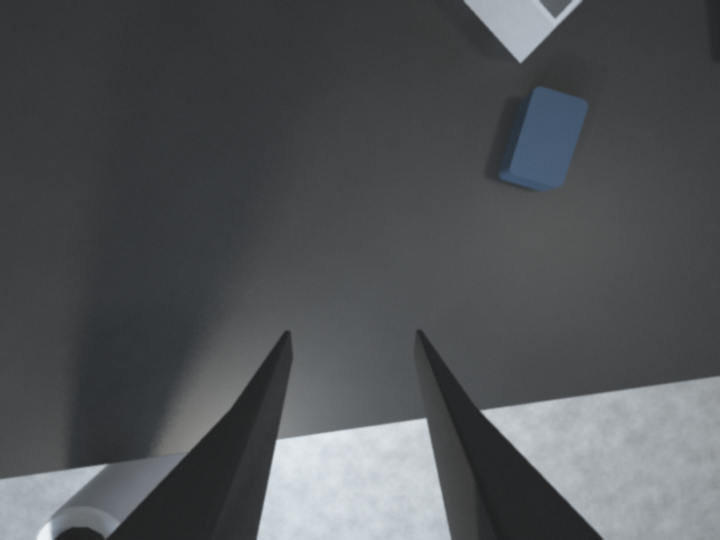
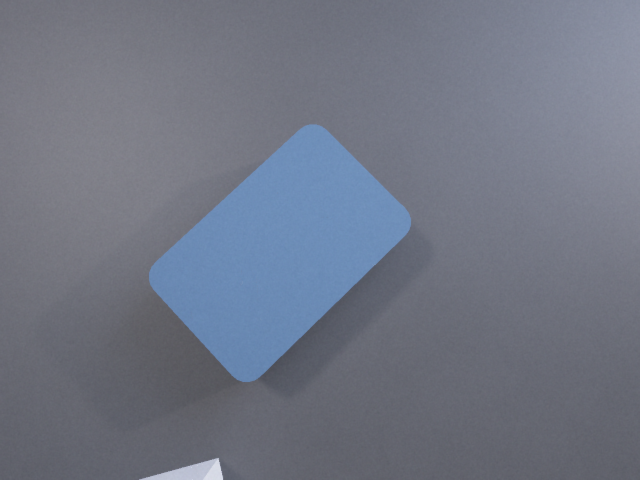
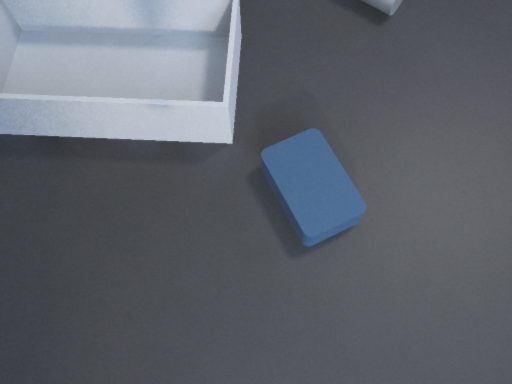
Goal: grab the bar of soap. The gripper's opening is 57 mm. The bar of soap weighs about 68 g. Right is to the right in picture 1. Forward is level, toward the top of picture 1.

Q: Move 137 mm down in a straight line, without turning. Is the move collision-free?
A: Yes
